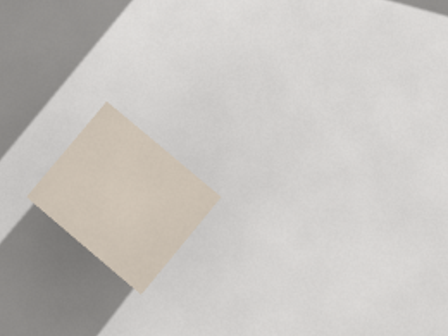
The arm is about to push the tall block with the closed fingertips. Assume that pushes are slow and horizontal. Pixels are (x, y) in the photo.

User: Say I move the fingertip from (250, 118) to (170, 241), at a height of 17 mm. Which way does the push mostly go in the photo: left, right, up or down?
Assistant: down

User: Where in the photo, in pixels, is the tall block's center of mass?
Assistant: (122, 197)

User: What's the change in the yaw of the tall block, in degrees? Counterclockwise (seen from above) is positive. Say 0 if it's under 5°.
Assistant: -42
